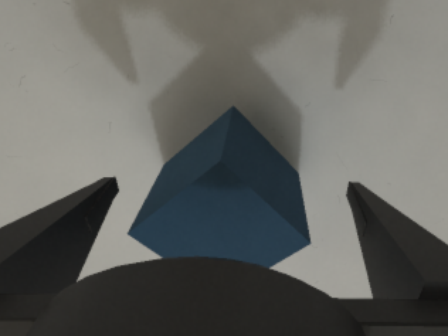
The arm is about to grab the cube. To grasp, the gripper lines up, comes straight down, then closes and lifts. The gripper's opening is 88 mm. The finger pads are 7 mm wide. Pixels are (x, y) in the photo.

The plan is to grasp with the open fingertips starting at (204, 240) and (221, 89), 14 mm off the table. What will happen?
It's held firmly, and lifts cleanly.
